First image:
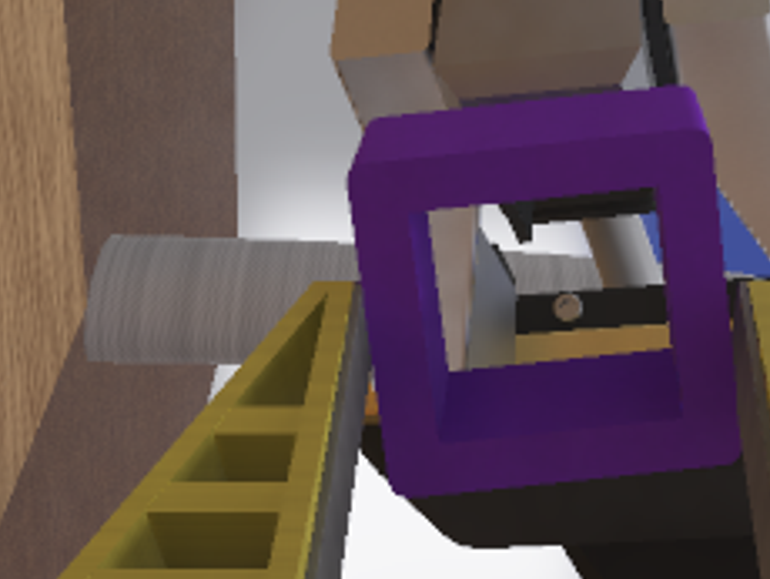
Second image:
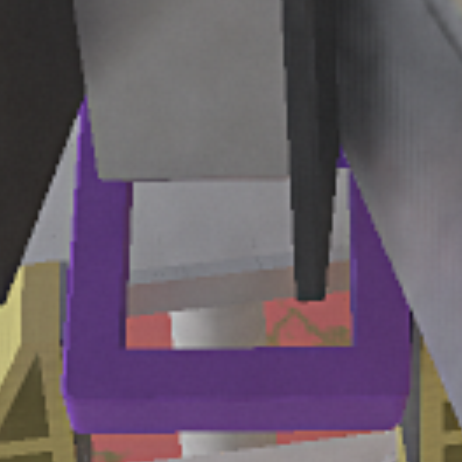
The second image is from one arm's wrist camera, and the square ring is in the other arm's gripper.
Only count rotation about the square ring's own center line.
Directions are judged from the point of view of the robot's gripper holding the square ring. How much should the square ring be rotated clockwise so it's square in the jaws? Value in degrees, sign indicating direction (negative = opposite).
+6
